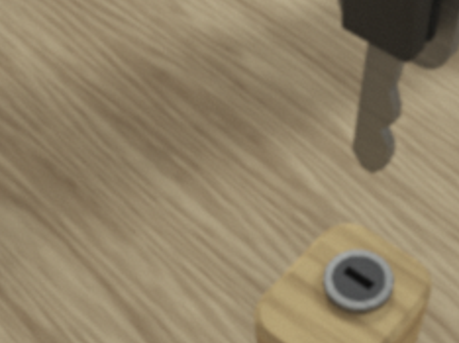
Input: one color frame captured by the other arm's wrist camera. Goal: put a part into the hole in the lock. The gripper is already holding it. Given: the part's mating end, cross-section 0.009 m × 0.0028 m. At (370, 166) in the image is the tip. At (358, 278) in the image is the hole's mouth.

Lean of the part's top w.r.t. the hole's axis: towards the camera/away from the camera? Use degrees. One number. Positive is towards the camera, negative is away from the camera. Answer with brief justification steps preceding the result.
If it were straight, the part would be seen about 40° from end-on
It's seen about 42° from end-on
Its top leans 42 - 40 = 2° away from the camera, so its tip points towards the camera
Answer: -2
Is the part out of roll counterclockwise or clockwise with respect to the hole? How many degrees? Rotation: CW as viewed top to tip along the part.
0°
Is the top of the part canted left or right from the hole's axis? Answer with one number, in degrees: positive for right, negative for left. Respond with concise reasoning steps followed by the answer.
Tip at (370, 166)
20 mm back along its center line: (383, 97)
If it were straight, that would be at (378, 98)
The difference has a component of 4.4 px right
At about 5.18 px/mm, that's 4.4 / 5.18 = 0.8 mm
Its top leans asin(0.8 / 20) = 2° that way, so its tip points left
Answer: 2
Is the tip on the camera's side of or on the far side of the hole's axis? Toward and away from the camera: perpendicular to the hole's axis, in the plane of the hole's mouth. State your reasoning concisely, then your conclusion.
Tip at (370, 166), hole at (358, 278)
Gap along the axis ≈ 48.7 mm
Pushed straight in, it lands at (356, 283)
Its miss has a component of 5.6 px towards the camera
Scale that way ≈ 3.1 px/mm
Offset = 5.6 / 3.1 = 1.8 mm
Answer: camera's side
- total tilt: 3°
